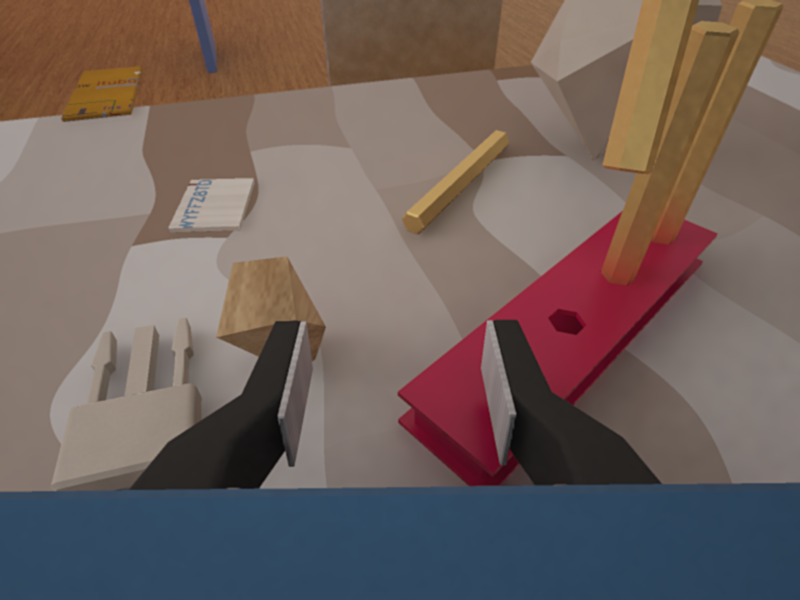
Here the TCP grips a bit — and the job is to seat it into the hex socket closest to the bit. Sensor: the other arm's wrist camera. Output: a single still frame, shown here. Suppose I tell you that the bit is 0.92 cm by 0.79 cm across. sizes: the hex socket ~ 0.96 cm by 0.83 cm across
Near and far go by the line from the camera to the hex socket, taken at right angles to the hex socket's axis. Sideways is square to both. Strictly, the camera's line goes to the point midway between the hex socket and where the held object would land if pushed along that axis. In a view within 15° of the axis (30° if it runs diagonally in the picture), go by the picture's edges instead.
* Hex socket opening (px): [567, 321]
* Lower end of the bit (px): [626, 171]
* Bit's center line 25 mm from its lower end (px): [664, 26]
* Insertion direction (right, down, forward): [0.00, 0.72, 0.69]
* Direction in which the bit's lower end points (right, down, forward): [-0.13, 0.94, 0.31]
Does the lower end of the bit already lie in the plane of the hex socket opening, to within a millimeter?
No
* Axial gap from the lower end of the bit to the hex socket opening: 4.3 cm
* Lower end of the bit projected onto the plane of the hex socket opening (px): [573, 325]
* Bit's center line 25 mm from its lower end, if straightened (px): [675, 28]
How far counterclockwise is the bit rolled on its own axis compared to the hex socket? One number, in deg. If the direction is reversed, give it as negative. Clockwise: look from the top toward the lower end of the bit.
3
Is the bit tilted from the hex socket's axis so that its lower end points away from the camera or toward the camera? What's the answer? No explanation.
Toward
